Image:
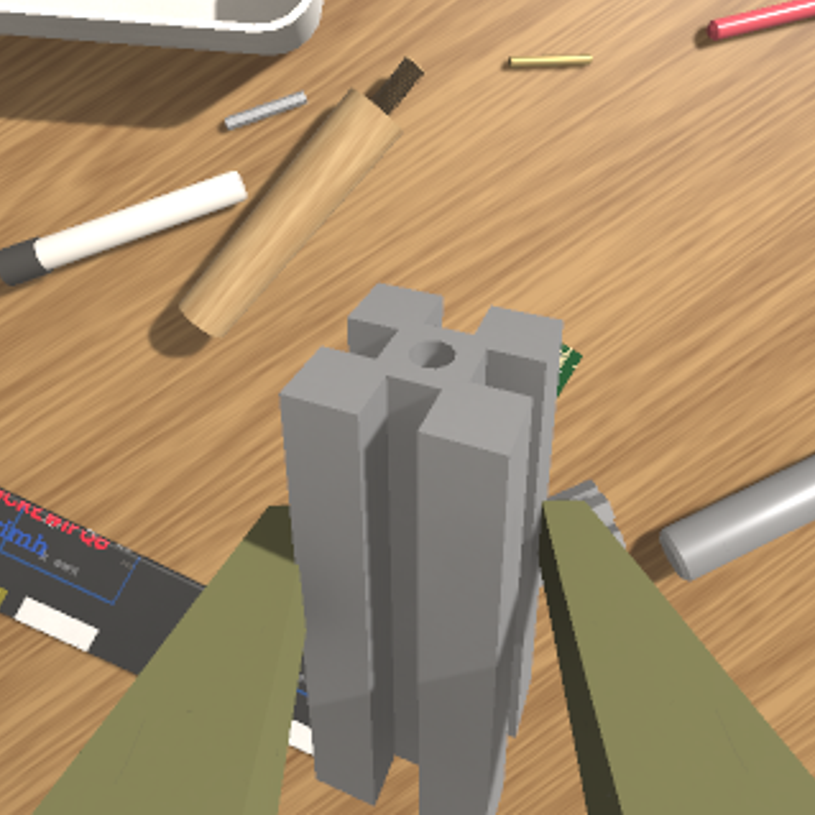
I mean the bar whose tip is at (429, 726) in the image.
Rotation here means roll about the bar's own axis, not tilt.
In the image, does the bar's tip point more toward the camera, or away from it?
away

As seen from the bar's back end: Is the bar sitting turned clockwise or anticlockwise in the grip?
clockwise

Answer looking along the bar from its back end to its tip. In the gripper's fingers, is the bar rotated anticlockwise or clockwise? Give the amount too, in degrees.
22° clockwise
